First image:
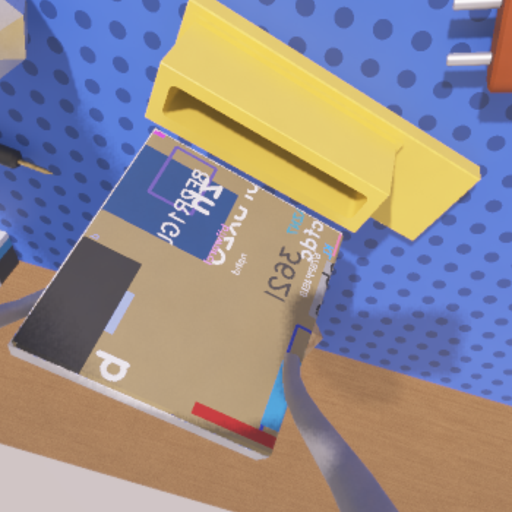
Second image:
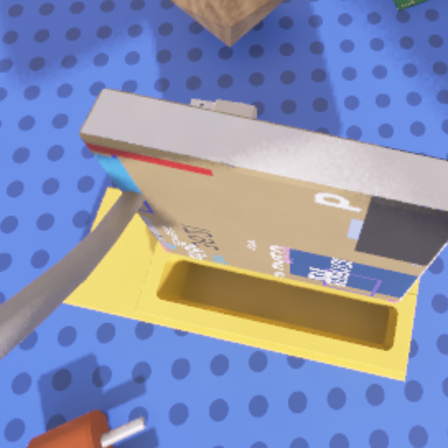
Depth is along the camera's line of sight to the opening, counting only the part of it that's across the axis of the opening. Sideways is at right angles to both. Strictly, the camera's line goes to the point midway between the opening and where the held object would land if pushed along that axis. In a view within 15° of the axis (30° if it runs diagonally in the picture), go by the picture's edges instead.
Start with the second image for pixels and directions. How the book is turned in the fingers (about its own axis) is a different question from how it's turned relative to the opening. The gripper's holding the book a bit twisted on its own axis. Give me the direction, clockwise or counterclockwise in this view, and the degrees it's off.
Clockwise, 14°

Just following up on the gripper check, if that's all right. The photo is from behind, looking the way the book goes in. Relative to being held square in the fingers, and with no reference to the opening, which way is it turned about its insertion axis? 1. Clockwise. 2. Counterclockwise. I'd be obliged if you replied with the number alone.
1

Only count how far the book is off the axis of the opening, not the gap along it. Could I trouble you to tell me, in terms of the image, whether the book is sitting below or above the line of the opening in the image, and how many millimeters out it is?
Above, 14 mm

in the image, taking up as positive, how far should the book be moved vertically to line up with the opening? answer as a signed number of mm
-14 mm

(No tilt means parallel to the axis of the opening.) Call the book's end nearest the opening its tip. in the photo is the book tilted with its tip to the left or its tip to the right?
left

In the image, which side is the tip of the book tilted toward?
Left

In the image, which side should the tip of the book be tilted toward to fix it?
Right

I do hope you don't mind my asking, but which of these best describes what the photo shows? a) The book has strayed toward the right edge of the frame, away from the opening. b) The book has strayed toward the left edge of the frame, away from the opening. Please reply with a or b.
a

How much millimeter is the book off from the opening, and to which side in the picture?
3 mm to the right

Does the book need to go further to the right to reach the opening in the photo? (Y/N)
N

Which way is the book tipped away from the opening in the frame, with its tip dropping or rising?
dropping

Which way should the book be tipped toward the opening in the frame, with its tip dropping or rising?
rising
